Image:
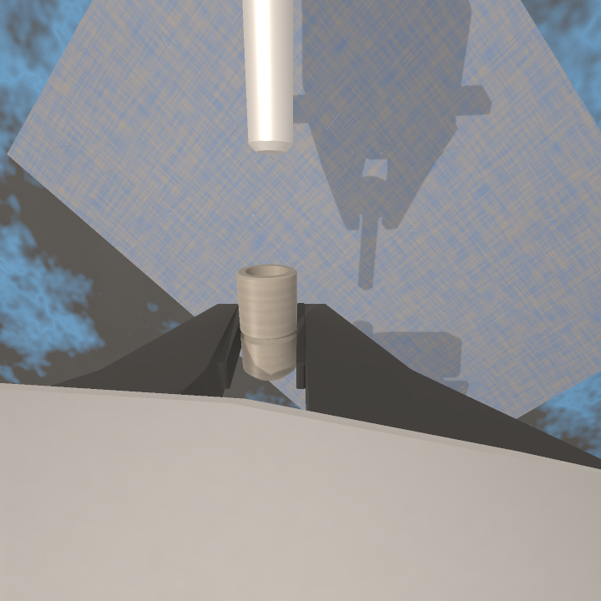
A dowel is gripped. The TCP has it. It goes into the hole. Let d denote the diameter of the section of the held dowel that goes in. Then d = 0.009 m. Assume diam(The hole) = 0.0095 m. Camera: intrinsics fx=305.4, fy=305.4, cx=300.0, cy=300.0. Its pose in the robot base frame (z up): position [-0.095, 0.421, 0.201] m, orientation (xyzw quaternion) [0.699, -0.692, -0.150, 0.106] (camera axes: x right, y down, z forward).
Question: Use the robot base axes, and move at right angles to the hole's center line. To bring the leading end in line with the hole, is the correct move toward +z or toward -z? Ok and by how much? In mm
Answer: 3.8 mm +z

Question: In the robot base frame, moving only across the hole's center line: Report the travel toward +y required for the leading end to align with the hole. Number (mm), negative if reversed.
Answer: +1.1

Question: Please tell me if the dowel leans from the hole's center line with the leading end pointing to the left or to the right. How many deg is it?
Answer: 1° left

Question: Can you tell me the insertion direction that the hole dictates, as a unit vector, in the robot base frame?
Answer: [-1.00, 0.00, 0.03]

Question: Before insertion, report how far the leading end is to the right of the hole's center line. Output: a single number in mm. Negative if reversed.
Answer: +1.7

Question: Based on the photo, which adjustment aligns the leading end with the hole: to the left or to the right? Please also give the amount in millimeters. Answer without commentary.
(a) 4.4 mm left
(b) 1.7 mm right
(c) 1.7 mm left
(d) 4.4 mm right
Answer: c

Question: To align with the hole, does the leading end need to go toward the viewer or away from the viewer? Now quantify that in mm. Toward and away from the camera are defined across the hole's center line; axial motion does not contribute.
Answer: 3.6 mm toward

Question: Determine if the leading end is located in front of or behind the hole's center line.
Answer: Behind

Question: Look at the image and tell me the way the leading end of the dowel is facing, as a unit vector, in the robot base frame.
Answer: [-1.00, 0.01, 0.03]

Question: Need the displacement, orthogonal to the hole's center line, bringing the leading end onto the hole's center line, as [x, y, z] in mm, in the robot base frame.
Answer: [0.1, 1.1, 3.8]

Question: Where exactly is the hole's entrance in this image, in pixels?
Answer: (266, 270)

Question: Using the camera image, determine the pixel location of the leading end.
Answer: (270, 152)

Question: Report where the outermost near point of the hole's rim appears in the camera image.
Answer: (266, 276)

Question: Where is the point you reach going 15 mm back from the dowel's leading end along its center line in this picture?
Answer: (269, 64)

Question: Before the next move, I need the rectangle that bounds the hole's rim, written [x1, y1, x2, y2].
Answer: [245, 265, 288, 276]

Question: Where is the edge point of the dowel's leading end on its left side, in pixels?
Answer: (256, 151)

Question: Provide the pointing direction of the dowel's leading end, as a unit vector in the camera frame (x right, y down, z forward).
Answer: [-0.01, 0.95, 0.33]

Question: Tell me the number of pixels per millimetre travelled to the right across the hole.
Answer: 4.6

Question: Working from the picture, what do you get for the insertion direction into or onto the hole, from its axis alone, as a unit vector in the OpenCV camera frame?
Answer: [0.00, 0.94, 0.33]

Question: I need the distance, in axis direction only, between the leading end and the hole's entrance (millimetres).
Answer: 23.9

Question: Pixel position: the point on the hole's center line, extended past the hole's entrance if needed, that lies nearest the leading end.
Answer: (262, 149)

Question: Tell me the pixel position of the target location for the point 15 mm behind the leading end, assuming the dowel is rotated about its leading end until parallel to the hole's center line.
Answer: (268, 64)

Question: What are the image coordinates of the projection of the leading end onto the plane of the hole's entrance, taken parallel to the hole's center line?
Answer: (274, 266)
